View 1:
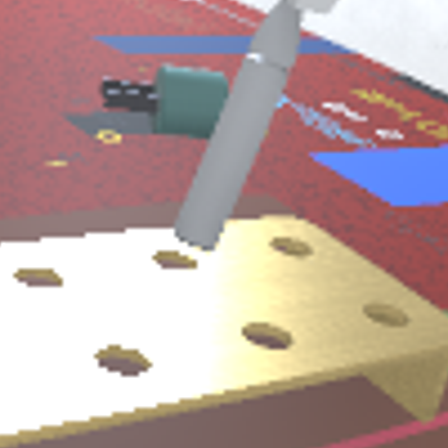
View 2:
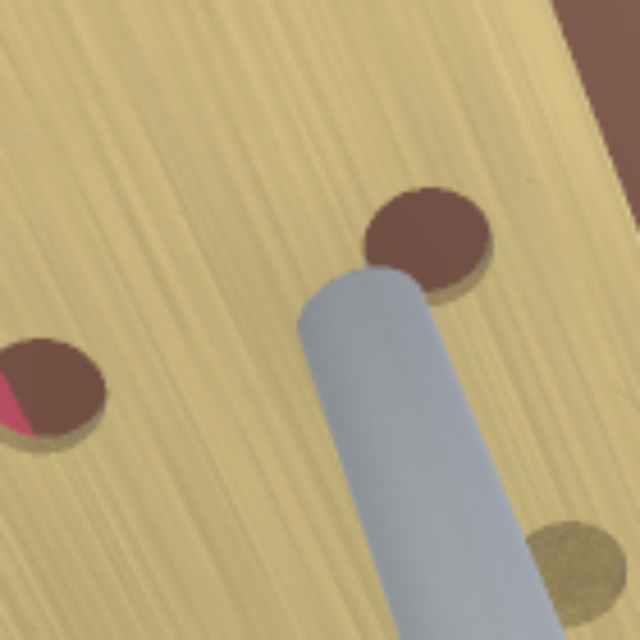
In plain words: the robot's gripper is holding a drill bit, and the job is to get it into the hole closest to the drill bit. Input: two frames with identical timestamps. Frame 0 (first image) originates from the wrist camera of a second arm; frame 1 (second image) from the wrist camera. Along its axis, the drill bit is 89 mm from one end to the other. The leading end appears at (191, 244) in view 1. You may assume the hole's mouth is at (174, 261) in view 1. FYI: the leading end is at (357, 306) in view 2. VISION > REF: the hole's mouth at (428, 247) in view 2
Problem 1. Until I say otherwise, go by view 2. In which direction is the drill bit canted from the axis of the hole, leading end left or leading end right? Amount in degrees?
left, 10°
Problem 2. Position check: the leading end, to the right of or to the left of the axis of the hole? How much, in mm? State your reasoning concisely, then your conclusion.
Leading end at (357, 306), hole at (428, 247)
Gap along the axis ≈ 6.6 mm
Pushed straight in, it lands at (352, 263)
Its miss has a component of 77.5 px left
Scale that way ≈ 12.93 px/mm
Offset = 77.5 / 12.93 = 6.0 mm
=> left, 6.0 mm
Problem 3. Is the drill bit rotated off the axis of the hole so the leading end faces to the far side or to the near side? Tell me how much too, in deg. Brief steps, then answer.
Leading end at (357, 306)
20 mm back along its center line: (439, 525)
If it were straight, that would be at (376, 461)
The difference has a component of 86.0 px to the far side
At about 13.33 px/mm, that's 86.0 / 13.33 = 6.5 mm
Its rear end leans asin(6.5 / 20) = 19° that way, so its leading end points to the near side
=> near side, 19°
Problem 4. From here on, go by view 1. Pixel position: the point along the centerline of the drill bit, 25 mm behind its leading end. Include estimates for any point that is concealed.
(240, 131)
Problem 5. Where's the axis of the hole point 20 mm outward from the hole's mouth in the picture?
(191, 172)
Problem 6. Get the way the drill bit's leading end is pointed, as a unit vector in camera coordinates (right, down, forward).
[-0.36, 0.90, 0.24]
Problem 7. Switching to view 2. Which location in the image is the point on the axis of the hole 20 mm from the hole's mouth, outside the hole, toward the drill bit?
(456, 387)
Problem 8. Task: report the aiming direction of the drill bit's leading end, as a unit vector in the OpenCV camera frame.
[-0.29, -0.54, 0.80]
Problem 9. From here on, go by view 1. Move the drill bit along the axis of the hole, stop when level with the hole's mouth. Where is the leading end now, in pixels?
(186, 274)
